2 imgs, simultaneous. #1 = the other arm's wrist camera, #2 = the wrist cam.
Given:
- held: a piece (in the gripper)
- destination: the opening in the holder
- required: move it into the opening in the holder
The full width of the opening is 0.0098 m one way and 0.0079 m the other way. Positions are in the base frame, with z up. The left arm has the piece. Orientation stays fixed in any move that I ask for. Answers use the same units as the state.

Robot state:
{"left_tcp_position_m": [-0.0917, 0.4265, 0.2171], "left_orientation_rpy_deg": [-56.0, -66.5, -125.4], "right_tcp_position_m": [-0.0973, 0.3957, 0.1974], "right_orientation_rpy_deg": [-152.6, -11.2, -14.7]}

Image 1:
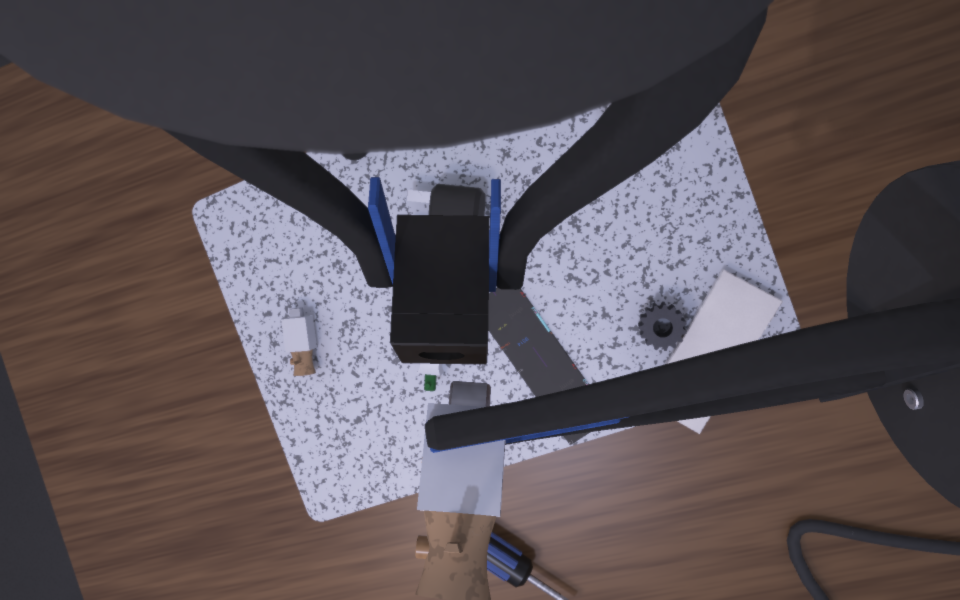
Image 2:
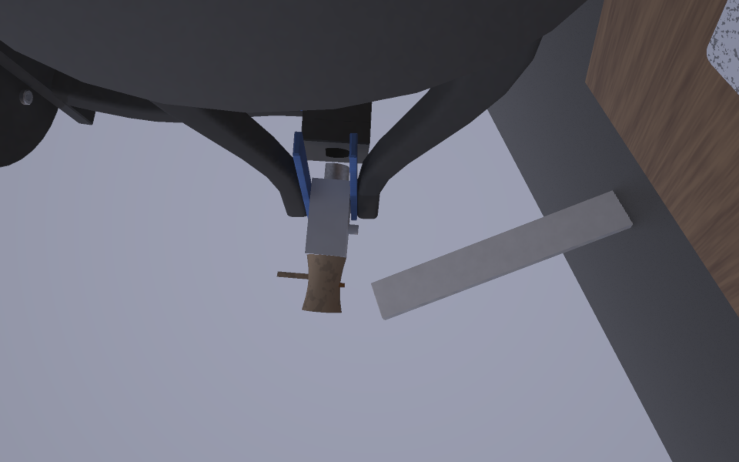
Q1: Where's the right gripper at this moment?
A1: [-0.0973, 0.3957, 0.1974]
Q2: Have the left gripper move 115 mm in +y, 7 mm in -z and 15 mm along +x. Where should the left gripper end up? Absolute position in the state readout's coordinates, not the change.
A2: [-0.0767, 0.5415, 0.2101]
